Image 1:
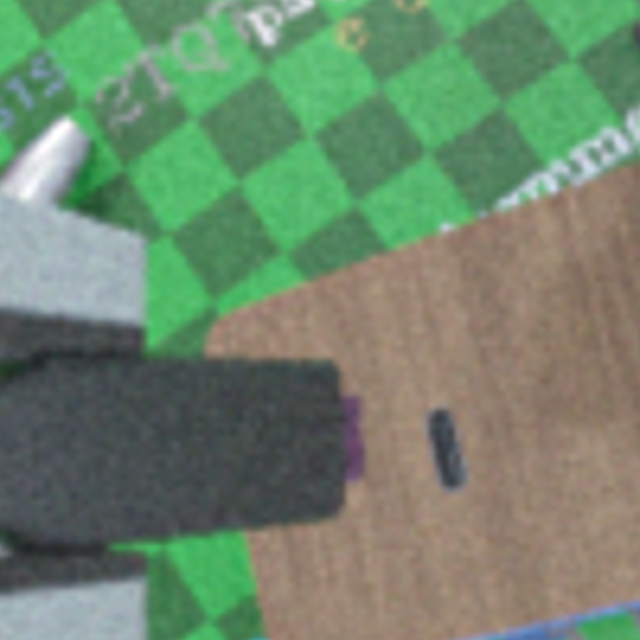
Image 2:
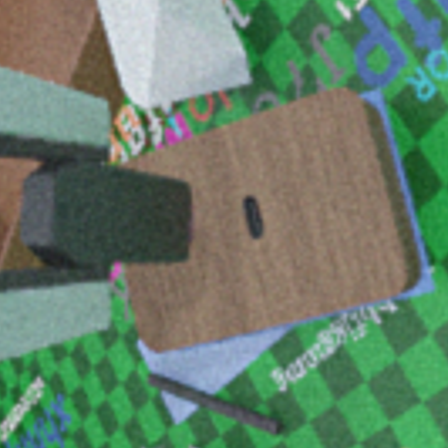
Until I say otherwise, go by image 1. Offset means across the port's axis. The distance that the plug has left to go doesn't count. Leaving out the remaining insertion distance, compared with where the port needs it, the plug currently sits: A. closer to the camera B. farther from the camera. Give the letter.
A
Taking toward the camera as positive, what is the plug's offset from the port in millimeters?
2.9 mm
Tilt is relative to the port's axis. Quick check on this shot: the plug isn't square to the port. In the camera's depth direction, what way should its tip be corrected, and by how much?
Away from the camera, 3.4°
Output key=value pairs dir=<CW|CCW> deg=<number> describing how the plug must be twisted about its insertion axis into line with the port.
dir=CCW deg=14.9
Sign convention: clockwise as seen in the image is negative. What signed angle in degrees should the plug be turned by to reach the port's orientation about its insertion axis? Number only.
14.9
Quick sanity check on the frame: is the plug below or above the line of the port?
Above
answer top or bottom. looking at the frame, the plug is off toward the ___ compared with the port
top
